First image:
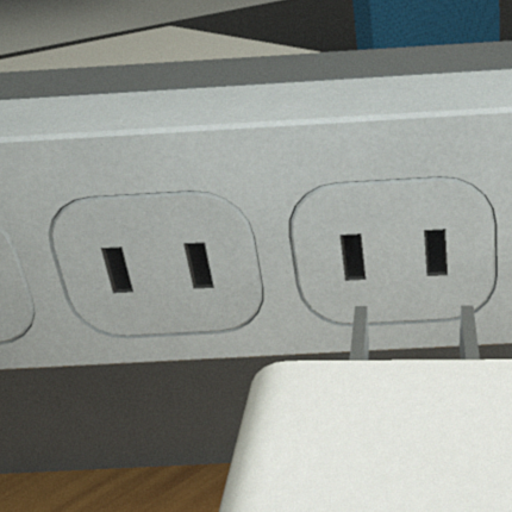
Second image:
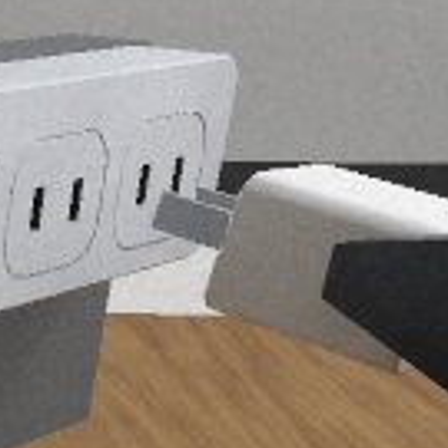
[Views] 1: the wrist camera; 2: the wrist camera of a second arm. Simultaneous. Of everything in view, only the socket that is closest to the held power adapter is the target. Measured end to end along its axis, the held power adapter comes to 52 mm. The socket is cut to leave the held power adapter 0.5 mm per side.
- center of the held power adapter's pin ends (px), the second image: x=176, y=206
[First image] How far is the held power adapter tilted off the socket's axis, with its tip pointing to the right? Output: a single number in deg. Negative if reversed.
-0.7
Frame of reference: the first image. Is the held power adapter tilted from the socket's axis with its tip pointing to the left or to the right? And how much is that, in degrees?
0.7 degrees left
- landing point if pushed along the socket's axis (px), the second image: x=68, y=188
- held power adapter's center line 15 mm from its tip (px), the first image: x=414, y=420
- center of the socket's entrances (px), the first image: x=394, y=255
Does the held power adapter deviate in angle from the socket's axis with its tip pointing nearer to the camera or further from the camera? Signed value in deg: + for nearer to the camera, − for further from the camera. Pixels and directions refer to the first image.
+7.3
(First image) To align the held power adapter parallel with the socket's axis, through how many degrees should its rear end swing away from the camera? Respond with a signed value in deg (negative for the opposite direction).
-7.3
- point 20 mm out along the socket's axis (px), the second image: x=152, y=222
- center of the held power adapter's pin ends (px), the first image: x=414, y=323
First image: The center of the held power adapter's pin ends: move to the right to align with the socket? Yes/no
no
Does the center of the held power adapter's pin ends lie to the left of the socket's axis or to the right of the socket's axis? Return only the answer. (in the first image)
right
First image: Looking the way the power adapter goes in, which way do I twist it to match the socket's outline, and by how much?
Counterclockwise, 3.5°
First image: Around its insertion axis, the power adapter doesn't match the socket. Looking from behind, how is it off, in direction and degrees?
Clockwise by 3.5°
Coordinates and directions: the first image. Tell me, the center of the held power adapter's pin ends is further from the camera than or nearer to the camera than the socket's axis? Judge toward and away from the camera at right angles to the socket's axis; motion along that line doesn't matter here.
nearer
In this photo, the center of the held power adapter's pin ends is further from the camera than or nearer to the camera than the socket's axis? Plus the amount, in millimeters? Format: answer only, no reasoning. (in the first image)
3 mm nearer
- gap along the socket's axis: 22 mm
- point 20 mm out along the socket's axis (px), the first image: x=390, y=331
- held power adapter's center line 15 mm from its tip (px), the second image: x=252, y=230
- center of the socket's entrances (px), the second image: x=56, y=205
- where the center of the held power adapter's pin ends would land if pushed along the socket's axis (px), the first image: x=414, y=239
